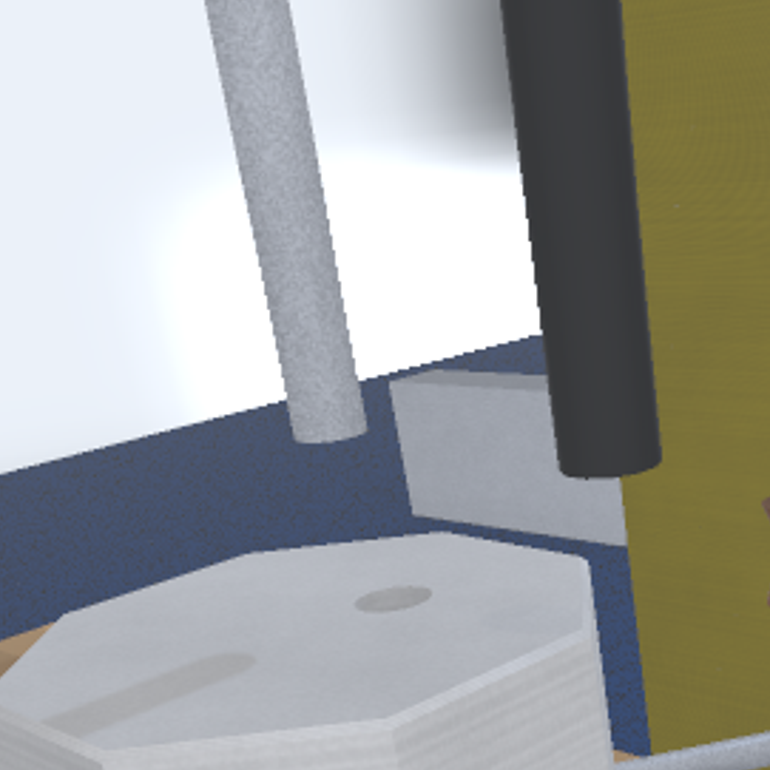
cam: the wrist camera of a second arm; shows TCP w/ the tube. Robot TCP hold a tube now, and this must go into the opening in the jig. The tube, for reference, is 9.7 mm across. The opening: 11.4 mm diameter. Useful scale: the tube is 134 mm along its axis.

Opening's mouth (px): x=393, y=598
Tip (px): x=331, y=434
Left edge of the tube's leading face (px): x=294, y=439
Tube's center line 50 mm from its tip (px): x=250, y=17
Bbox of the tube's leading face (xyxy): [294, 425, 367, 442]
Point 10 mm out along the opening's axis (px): x=380, y=532

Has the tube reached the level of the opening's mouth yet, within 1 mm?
No
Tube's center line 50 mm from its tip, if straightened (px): x=247, y=18
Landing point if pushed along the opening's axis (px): x=366, y=609

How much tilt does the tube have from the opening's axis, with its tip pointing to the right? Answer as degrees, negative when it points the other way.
0

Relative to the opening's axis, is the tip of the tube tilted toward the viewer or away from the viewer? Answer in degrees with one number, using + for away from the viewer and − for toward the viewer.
0
